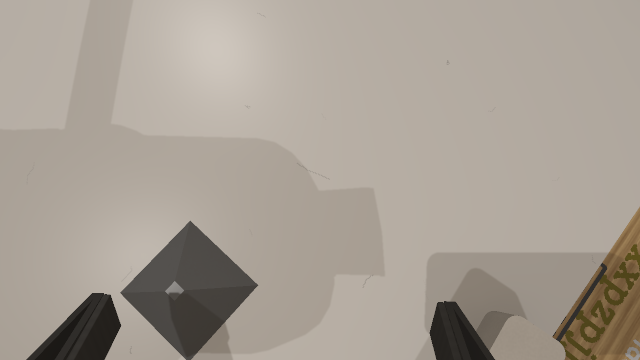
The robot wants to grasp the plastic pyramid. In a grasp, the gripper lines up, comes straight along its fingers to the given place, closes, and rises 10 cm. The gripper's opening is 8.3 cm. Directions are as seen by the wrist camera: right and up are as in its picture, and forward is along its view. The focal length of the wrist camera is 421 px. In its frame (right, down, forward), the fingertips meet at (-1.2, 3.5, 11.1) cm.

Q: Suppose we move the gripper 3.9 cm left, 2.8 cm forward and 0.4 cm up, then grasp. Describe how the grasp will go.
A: It slips out of the fingers as they lift.
